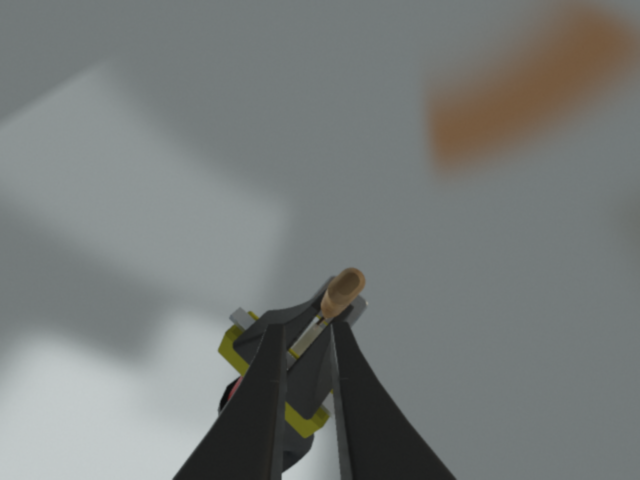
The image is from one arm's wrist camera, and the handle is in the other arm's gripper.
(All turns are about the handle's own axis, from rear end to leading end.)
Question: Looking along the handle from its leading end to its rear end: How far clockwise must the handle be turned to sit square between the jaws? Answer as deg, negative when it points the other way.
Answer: -4.8
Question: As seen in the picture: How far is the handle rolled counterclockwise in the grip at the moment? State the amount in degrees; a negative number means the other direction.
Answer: -4.8
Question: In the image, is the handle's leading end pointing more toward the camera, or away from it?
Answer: Toward
